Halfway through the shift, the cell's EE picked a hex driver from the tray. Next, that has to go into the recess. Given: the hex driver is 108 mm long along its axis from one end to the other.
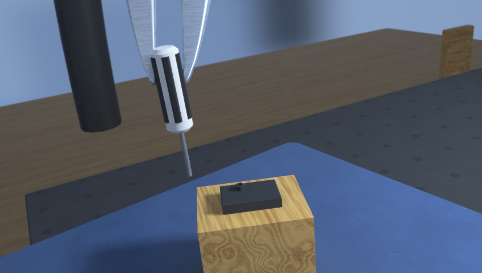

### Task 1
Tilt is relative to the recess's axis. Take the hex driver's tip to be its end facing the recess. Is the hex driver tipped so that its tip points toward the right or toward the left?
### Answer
Its tip points toward the right.
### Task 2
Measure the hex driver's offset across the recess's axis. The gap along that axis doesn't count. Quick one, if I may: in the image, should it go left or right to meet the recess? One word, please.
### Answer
right
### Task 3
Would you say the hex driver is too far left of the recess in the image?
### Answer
Yes
